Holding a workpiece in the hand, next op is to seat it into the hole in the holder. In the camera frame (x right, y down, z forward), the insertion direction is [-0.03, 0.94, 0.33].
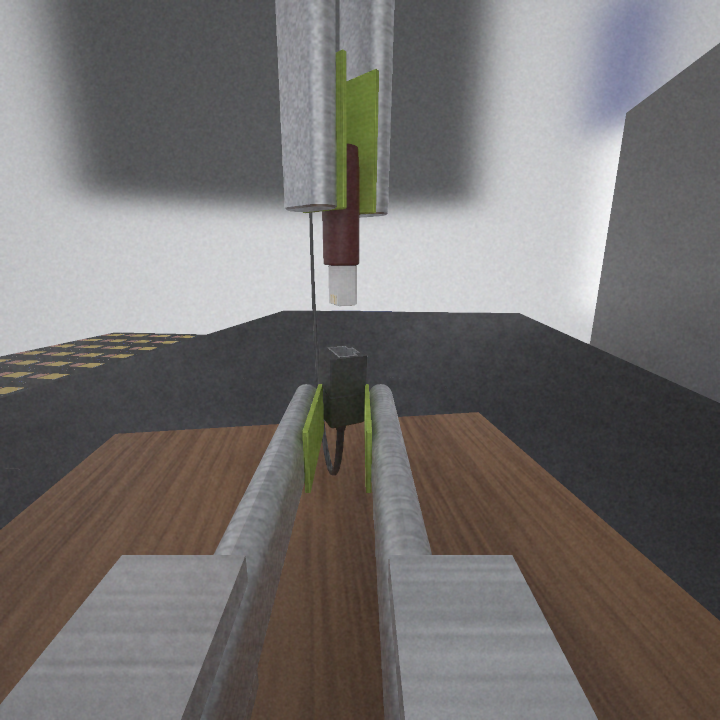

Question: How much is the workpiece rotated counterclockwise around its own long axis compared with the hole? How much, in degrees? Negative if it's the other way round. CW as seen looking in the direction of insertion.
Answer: -1.6
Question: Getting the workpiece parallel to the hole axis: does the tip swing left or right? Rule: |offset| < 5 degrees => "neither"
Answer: neither
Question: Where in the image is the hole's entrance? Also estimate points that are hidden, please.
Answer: [342, 351]
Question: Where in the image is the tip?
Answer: [341, 304]
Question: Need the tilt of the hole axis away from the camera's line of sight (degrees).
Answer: 71.7
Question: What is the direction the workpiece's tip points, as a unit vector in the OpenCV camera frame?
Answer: [0.00, 0.96, 0.26]
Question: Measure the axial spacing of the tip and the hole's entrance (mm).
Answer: 19.9
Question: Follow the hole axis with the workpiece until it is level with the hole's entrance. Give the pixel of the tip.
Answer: [340, 352]
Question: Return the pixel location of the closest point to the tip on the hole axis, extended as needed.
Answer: [343, 303]
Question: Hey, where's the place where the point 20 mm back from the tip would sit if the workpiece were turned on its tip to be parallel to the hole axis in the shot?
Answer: [342, 251]
